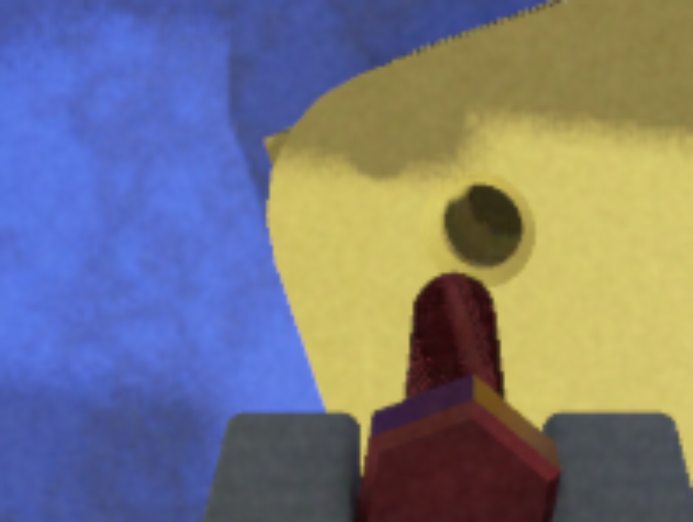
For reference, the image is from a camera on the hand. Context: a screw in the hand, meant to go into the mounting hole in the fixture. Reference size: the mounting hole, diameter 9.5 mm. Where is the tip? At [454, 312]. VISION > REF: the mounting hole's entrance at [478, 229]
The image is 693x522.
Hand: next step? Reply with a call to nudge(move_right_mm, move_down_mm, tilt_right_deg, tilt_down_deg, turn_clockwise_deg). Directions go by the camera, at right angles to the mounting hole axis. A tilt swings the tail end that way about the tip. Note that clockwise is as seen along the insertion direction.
nudge(-3.8, -1.1, -13, 0, 0)
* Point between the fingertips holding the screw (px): [451, 467]
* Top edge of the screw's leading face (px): [454, 271]
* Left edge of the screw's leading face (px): [413, 312]
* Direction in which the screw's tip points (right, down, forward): [0.00, 0.01, 1.00]
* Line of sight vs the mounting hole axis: 18 degrees
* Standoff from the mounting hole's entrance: 28 mm
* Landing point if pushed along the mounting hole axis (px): [511, 241]
